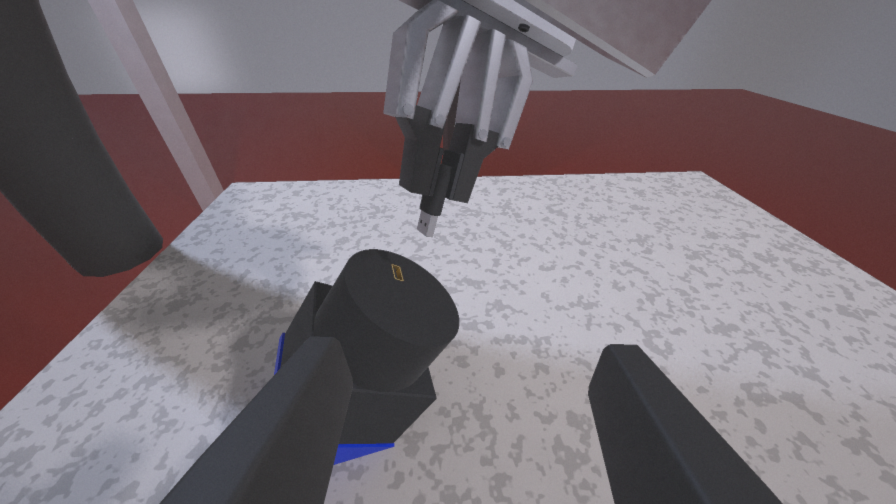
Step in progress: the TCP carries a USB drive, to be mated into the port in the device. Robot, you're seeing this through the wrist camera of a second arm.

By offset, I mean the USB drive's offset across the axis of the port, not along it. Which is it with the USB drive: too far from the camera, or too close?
Too close to the camera, 3.2 mm.

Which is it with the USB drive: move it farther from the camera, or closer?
Move it farther from the camera, 3.2 mm.

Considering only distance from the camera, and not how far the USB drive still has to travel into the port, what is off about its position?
It is too close to the camera

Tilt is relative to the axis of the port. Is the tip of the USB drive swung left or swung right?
It's swung right.

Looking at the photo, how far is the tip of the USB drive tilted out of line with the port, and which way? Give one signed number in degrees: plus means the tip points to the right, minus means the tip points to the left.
20°

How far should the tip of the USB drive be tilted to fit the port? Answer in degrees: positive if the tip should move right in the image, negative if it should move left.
-20°

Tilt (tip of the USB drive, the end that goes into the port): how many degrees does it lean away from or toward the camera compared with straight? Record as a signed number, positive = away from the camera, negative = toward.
-7°
